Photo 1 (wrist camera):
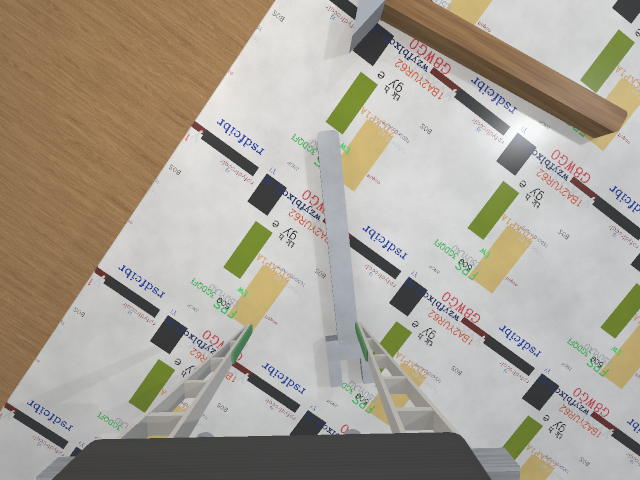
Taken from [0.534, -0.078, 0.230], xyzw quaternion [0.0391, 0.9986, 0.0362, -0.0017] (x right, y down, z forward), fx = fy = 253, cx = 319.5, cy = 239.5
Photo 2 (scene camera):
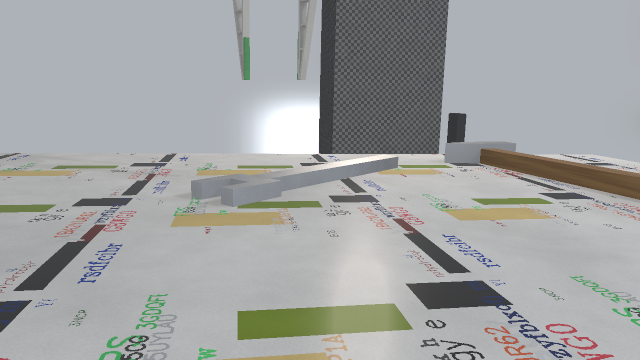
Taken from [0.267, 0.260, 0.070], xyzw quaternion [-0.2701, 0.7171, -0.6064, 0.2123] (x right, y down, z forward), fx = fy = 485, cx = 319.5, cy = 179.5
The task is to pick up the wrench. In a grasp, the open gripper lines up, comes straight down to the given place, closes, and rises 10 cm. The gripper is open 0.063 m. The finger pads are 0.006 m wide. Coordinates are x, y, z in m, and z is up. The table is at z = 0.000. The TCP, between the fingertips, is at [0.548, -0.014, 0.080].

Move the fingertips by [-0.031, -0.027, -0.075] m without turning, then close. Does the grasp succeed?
Yes

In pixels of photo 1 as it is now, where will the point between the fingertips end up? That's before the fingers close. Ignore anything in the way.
[340, 261]

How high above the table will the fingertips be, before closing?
0.005 m
